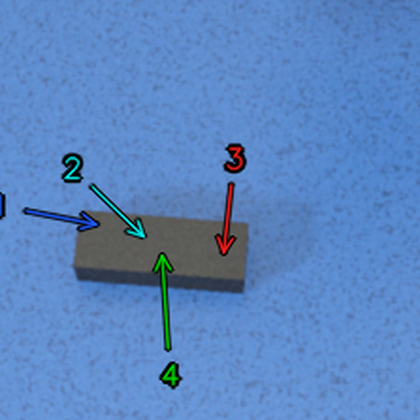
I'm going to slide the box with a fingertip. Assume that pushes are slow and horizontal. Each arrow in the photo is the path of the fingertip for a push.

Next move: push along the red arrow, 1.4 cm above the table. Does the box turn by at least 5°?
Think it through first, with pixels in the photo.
The push goes from [231, 184] to [223, 252].
In the photo, it goes mostly down.
The center of mass is at [162, 252].
The push's line passes right of the center of mass.
Pushing down, right of the center of mass, turns it clockwise.
Answer: Yes
